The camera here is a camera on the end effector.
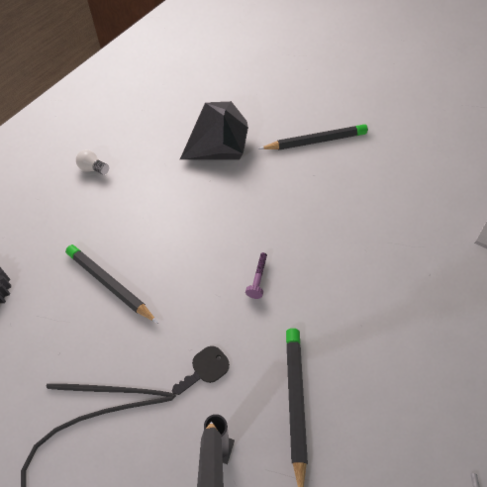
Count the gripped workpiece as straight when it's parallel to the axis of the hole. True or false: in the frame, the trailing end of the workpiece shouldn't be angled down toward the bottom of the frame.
True
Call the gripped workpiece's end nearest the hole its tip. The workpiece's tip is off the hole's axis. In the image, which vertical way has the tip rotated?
Up
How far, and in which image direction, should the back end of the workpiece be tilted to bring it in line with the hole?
2° to the left
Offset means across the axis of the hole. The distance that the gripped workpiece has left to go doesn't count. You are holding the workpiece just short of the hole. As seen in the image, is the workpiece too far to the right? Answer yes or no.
No
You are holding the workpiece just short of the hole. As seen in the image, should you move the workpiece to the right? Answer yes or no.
Yes
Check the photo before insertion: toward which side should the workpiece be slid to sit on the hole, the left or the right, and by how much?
The right, 2 mm
